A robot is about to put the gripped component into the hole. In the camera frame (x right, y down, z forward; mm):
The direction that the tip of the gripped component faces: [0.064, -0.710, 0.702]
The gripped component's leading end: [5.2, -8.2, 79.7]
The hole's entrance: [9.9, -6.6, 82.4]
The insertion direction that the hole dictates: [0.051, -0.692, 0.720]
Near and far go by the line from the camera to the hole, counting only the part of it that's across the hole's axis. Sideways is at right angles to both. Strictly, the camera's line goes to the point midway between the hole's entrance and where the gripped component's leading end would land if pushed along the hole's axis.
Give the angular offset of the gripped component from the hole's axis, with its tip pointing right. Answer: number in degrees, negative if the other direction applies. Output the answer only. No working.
1
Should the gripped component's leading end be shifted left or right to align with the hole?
Right
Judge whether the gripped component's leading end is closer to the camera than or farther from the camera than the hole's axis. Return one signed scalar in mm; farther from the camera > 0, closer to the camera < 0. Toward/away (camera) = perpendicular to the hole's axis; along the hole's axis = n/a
-3.4
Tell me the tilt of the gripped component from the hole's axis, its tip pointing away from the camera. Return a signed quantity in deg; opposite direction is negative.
-1
